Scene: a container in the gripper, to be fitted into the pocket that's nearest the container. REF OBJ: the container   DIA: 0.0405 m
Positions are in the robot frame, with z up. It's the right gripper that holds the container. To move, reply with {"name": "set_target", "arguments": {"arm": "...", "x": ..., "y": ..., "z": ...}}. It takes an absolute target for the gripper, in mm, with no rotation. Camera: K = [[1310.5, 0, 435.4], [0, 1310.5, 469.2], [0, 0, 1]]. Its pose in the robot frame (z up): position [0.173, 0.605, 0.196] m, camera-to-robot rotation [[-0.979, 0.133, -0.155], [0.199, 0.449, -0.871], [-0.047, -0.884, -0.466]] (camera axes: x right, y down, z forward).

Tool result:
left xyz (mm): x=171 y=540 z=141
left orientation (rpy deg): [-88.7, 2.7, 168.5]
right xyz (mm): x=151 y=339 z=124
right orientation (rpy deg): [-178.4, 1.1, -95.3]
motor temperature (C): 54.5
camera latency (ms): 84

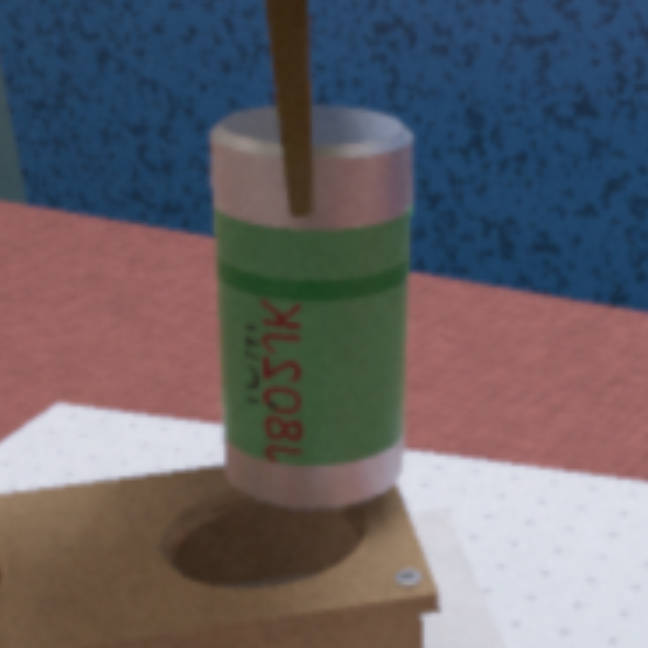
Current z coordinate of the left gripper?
141

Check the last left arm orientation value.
[-88.7, 2.7, 168.5]
